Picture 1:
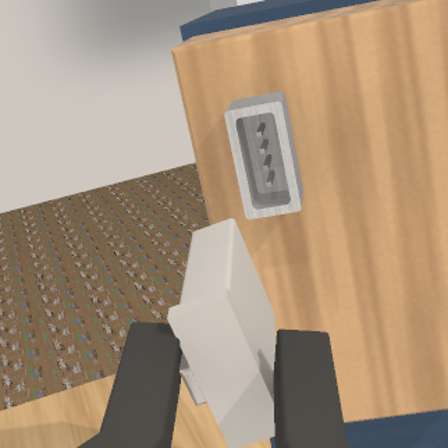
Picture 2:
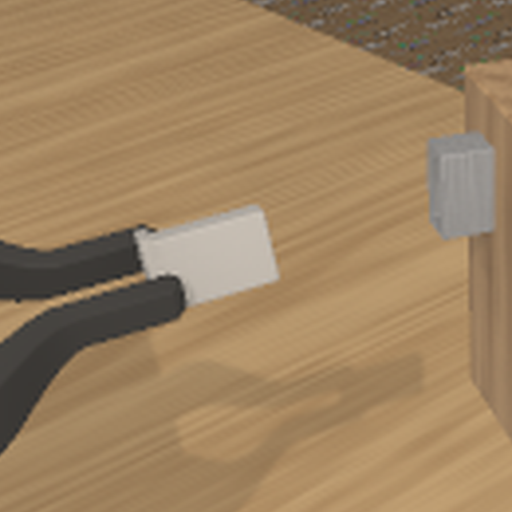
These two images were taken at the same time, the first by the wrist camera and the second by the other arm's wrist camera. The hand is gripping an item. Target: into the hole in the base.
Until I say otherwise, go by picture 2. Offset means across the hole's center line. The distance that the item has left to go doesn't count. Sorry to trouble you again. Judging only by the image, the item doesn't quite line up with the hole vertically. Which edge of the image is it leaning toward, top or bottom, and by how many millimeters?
Bottom, 4 mm
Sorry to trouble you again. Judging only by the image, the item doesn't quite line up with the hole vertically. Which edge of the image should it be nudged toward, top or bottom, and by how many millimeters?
Top, 4 mm
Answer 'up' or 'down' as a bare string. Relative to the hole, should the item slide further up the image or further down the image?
up
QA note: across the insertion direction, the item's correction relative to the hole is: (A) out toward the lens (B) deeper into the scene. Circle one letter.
A
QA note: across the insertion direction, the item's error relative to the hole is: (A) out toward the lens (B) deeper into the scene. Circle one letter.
B
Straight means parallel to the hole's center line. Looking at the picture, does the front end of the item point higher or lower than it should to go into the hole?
higher
